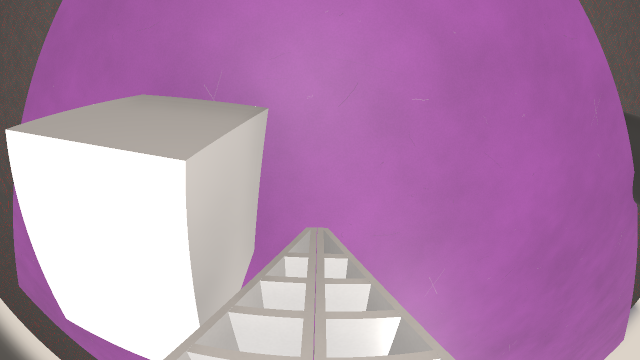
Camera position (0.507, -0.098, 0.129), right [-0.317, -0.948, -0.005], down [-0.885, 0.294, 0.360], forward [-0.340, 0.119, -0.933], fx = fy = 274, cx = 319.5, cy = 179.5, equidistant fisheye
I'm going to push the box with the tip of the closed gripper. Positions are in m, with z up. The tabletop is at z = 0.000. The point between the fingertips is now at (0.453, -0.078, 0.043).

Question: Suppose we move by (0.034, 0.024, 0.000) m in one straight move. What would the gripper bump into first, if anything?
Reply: The box

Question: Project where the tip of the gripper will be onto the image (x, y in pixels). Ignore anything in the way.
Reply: (220, 180)

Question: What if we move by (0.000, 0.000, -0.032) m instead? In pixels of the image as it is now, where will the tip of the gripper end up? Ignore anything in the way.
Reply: (317, 204)

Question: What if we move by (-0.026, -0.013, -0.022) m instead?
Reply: (360, 250)

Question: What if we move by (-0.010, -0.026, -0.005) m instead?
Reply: (386, 237)

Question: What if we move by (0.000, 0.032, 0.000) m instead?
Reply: (241, 260)

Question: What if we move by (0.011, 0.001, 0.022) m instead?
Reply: (298, 255)
